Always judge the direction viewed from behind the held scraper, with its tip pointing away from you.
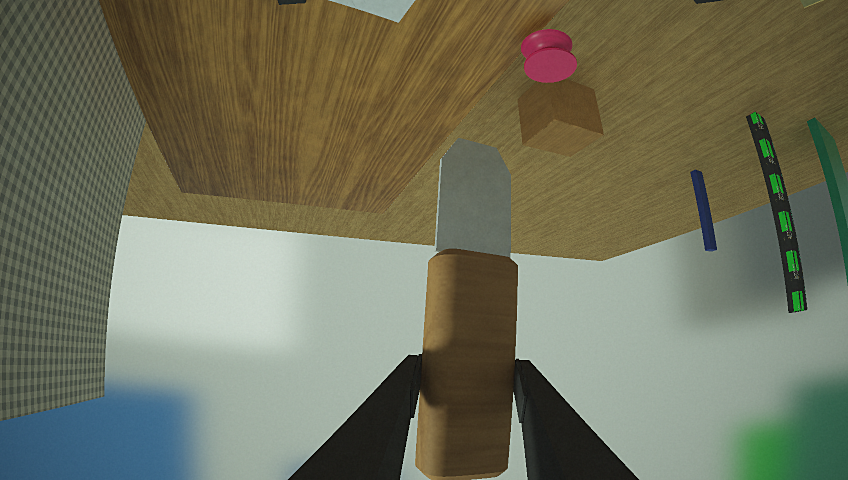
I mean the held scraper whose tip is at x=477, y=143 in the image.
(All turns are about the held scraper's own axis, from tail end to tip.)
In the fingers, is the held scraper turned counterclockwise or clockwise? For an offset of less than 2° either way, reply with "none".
Clockwise
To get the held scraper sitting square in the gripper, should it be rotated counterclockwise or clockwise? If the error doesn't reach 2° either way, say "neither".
Counterclockwise
